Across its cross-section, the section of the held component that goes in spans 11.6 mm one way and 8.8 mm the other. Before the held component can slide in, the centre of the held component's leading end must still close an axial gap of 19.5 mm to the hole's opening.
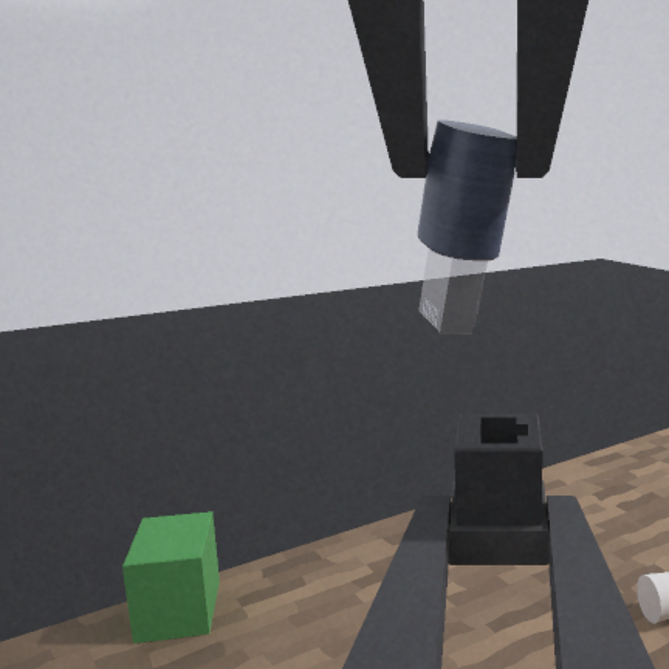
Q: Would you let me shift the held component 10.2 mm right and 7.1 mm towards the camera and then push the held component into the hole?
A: Not yet. Tilt the held component's rear end 10° left and 2° away from the camera, pivoting on its tip. Twist it 25° clockwise, as seen from its rear end. Then make that move, and guide it straight in.
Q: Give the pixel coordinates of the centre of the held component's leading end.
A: [444, 322]
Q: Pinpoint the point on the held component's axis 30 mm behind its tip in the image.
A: [471, 167]
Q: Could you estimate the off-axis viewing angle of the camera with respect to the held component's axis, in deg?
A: 71°
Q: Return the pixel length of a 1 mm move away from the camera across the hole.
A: 2.2
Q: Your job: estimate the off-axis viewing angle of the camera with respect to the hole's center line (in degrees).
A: 65°
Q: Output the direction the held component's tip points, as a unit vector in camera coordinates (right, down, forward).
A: [-0.18, 0.92, 0.36]
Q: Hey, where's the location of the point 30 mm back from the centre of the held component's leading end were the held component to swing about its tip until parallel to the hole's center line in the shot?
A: [440, 163]
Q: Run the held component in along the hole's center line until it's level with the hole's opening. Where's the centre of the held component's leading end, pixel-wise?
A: [446, 415]
